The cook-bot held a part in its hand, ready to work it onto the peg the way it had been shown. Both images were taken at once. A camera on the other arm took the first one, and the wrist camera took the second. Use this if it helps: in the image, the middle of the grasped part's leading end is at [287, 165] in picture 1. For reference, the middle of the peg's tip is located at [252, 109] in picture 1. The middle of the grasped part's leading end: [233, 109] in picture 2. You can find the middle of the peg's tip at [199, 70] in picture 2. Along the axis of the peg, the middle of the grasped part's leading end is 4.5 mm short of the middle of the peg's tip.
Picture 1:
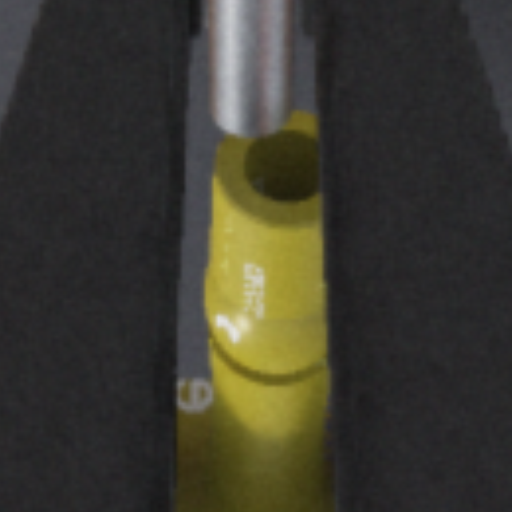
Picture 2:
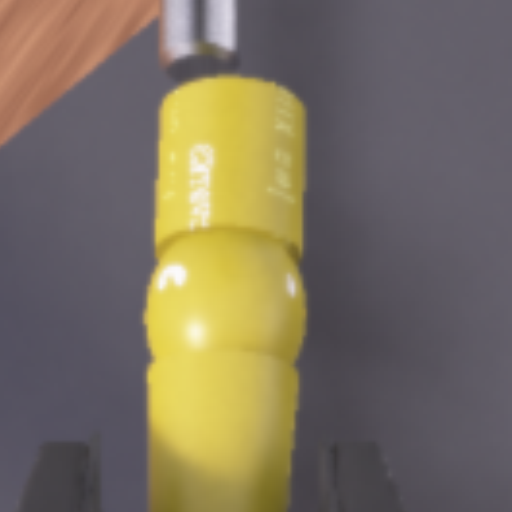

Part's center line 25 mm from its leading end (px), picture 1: [273, 345]
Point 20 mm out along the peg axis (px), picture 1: [252, 270]
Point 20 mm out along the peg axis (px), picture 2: [198, 302]
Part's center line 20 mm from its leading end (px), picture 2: [224, 352]
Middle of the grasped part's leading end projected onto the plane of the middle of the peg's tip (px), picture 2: [233, 59]
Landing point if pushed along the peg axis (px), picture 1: [287, 127]
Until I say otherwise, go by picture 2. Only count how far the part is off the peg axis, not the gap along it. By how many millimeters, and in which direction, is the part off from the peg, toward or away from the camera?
1.7 mm toward the camera
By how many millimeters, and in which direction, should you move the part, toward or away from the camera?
1.7 mm away from the camera
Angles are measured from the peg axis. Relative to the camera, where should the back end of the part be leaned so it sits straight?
Toward the camera
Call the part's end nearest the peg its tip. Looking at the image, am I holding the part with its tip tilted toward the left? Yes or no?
No
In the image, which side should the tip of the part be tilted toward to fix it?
Left
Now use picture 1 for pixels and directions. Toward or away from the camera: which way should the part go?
Away from the camera
